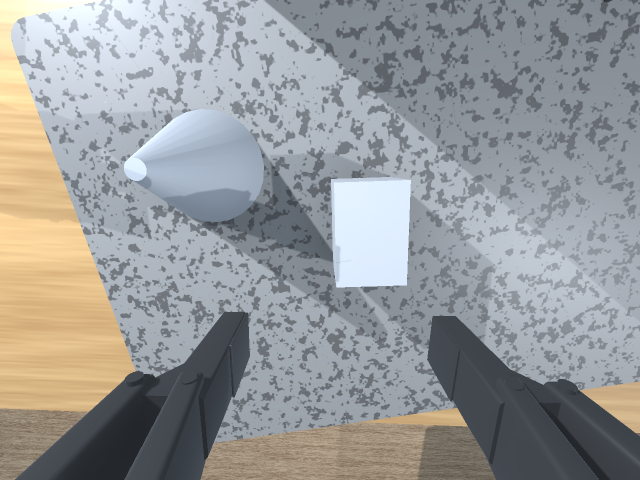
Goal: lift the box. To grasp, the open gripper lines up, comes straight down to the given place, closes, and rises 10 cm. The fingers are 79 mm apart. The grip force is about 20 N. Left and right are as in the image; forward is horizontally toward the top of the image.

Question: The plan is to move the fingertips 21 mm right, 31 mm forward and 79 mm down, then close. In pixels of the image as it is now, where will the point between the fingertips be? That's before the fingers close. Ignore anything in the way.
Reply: [364, 229]

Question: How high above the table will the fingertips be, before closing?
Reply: 22 mm

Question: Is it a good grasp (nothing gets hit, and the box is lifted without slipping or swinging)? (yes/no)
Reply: yes

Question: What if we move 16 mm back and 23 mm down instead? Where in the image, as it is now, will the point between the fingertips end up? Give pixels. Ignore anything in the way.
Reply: [337, 338]

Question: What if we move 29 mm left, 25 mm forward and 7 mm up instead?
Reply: [268, 289]
